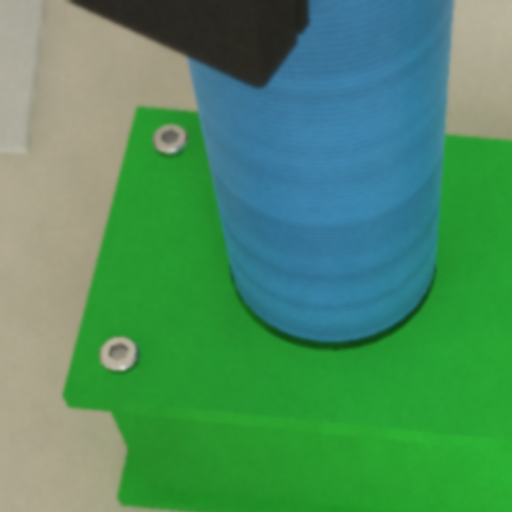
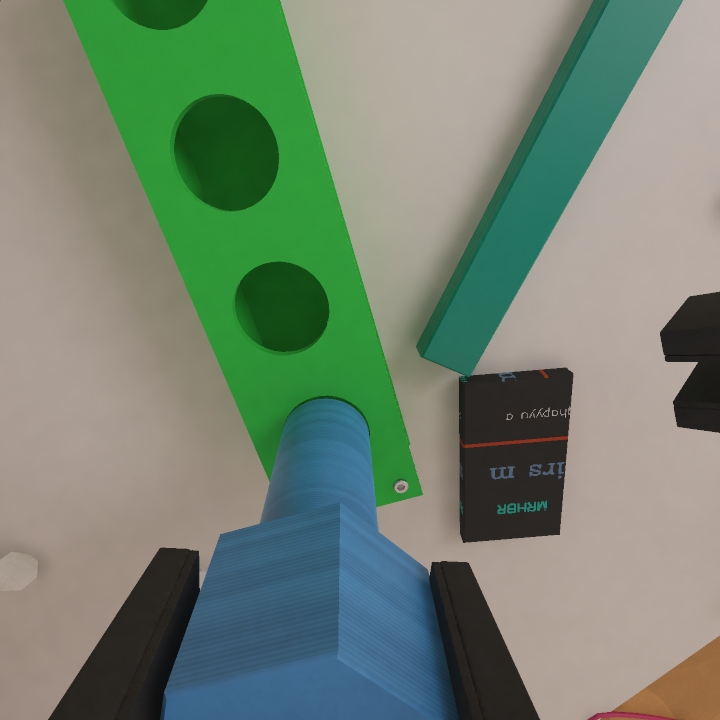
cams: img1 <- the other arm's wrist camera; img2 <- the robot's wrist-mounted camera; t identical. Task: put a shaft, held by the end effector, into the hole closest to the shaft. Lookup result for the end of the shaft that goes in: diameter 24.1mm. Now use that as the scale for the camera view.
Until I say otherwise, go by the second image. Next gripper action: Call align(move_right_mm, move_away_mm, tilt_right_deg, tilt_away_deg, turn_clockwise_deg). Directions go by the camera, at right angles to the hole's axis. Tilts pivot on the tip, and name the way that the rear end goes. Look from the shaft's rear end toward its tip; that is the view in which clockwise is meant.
align(0.1, 0.0, 0, 0, 0)
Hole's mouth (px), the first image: (333, 260)
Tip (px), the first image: (333, 252)
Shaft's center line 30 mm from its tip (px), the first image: (320, 66)
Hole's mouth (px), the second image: (326, 435)
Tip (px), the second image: (325, 438)
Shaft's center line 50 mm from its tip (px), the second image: (315, 578)
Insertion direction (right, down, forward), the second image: [-0.03, -0.35, 0.94]
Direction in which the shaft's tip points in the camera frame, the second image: [-0.03, -0.35, 0.94]
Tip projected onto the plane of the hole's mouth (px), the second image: (326, 435)
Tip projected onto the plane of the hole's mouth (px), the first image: (334, 260)
